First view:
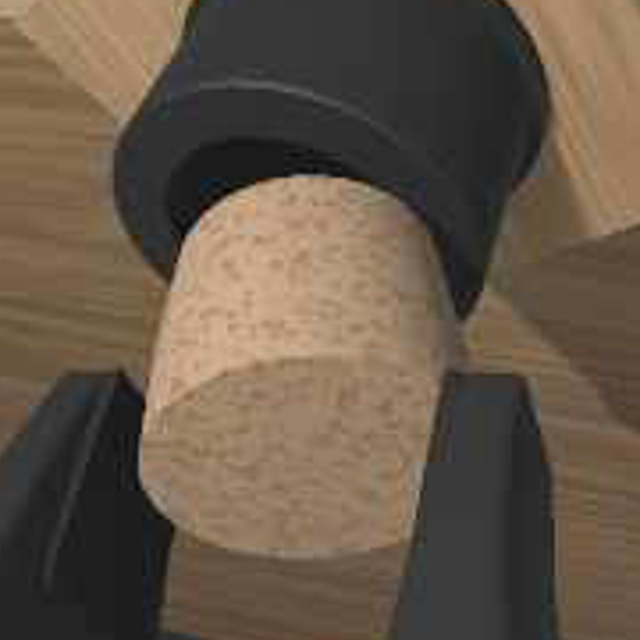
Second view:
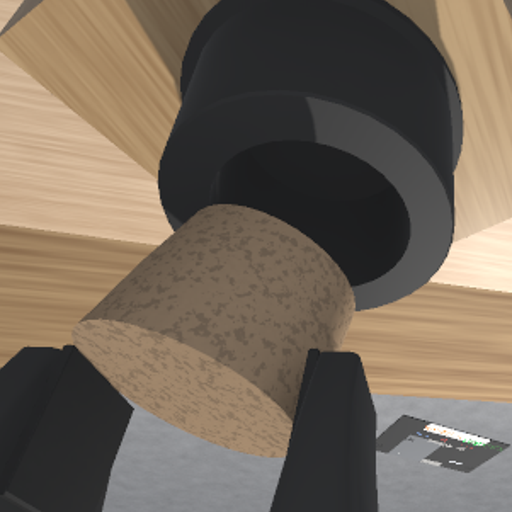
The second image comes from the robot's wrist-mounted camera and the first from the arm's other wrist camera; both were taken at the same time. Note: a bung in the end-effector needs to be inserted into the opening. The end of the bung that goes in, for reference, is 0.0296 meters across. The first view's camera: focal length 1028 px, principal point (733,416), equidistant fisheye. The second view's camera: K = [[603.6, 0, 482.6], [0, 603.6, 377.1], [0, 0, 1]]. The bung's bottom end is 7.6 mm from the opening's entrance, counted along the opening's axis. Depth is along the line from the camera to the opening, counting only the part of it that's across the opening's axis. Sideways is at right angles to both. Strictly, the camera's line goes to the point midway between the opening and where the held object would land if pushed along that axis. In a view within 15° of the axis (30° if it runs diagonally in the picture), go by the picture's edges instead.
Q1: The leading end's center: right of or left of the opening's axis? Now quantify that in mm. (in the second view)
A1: 4.5 mm left
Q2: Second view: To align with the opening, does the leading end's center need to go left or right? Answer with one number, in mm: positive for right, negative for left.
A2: 4.5
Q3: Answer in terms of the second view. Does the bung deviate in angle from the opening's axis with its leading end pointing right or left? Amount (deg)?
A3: 18.5° right
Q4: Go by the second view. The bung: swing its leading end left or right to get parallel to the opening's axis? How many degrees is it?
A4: 18.5° left
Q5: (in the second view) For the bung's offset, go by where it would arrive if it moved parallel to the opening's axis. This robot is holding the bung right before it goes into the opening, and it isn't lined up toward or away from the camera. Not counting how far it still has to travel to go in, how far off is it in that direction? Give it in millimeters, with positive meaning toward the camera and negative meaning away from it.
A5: -4.9 mm
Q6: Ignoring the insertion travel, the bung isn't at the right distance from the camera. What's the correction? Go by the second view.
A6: Bring it closer to the camera.
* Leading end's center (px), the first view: (307,277)
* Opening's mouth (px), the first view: (289,240)
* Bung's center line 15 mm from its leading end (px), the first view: (311,396)
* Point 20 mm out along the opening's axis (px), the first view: (227,393)
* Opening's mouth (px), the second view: (313,224)
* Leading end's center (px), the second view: (273,274)
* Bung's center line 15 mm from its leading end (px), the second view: (222,350)
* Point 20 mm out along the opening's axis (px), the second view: (297,326)
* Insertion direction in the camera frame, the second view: [-0.04, -0.84, 0.54]
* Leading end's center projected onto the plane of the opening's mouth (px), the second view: (280,239)
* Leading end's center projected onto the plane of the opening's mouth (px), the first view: (330,221)
